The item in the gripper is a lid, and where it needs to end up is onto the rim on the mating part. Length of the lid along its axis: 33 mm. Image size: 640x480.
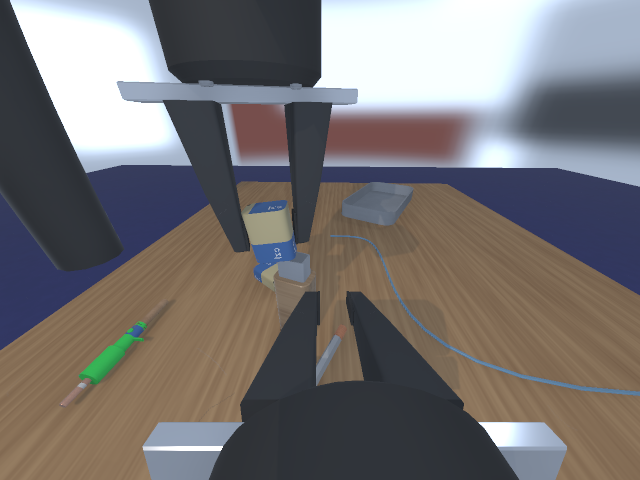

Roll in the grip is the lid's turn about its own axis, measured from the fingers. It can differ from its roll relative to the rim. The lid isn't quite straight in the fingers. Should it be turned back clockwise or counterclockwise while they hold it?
It should be turned back counterclockwise, 16 degrees.
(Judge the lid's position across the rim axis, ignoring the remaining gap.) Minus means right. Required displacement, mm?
-10.2 mm
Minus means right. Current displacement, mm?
10.2 mm
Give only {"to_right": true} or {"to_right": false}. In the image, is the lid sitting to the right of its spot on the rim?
{"to_right": false}
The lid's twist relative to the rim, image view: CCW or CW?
CCW
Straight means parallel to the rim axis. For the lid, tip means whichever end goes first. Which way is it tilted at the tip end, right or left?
right
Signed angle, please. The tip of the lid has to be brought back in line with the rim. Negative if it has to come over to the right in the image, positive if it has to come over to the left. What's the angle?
7°
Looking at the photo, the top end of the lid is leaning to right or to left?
left
